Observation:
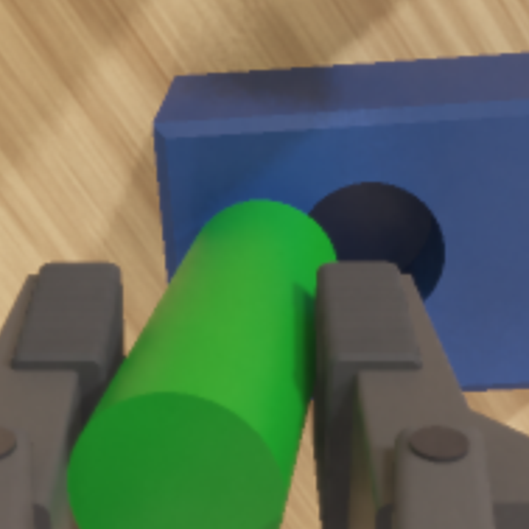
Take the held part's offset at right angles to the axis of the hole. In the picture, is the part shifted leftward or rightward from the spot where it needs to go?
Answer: It's shifted leftward.
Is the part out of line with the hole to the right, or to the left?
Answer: left
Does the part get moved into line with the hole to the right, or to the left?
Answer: right
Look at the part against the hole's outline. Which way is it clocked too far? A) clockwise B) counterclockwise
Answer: A
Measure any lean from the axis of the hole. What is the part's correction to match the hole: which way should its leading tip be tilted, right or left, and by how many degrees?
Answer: Left, 6 degrees
